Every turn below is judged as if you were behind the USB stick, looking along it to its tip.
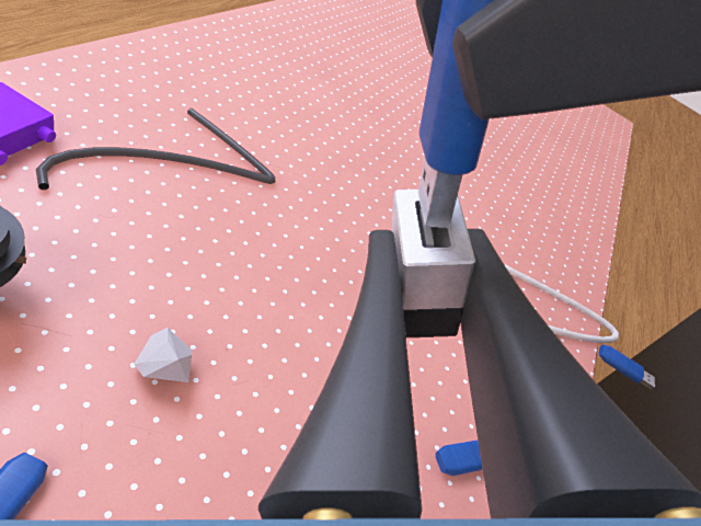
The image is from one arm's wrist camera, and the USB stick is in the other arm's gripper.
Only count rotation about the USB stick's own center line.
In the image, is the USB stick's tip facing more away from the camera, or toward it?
Away

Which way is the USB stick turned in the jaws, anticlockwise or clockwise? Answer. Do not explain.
Clockwise
